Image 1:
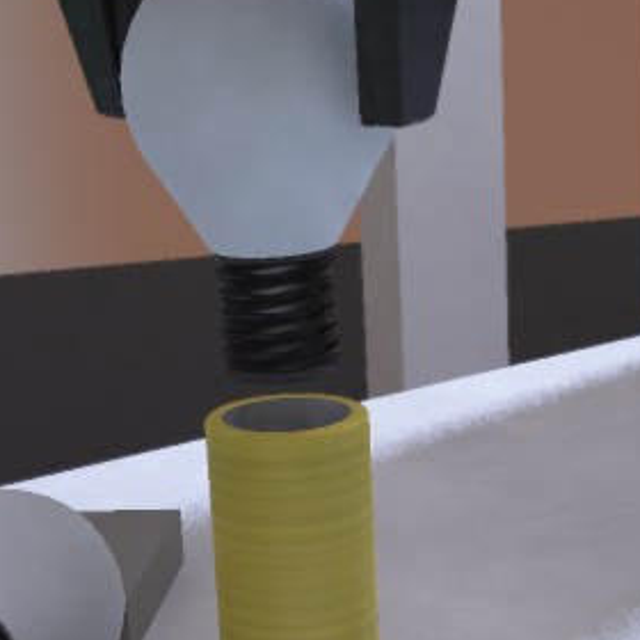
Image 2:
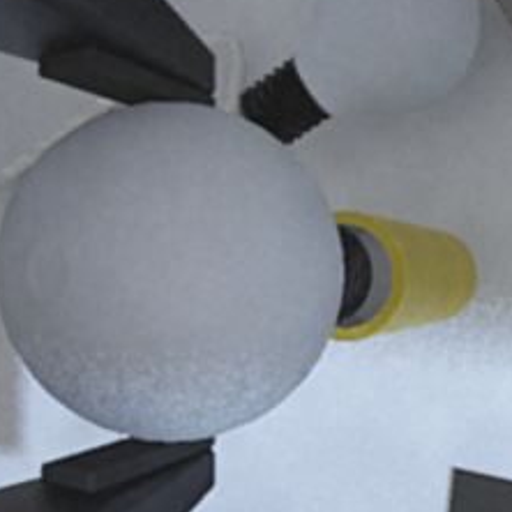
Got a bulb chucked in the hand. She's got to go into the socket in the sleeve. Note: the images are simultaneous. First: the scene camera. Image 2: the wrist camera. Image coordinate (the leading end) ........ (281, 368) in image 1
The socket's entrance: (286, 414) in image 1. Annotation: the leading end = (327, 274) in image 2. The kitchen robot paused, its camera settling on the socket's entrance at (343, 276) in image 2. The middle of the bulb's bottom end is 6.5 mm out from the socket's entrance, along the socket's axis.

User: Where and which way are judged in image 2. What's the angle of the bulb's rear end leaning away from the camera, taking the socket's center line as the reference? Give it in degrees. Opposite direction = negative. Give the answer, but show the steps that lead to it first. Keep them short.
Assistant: Leading end at (327, 274)
50 mm back along its center line: (104, 272)
If it were straight, that would be at (110, 273)
The difference has a component of 6.4 px away from the camera
At about 8.15 px/mm, that's 6.4 / 8.15 = 0.8 mm
Its rear end leans asin(0.8 / 50) = 1° that way, so its leading end points toward the camera
Answer: 1
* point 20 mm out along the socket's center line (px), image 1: (278, 270)
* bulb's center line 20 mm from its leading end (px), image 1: (272, 222)
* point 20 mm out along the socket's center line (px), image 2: (288, 276)
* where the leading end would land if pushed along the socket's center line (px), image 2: (342, 274)
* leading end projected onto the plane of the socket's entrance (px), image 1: (284, 414)
